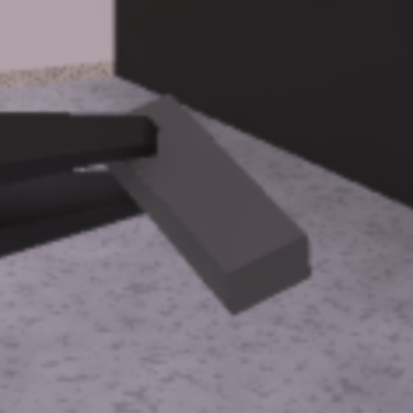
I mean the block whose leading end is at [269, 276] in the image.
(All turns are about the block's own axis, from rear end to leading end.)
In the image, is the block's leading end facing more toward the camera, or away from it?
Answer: toward
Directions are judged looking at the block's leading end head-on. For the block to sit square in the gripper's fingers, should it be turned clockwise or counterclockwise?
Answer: counterclockwise
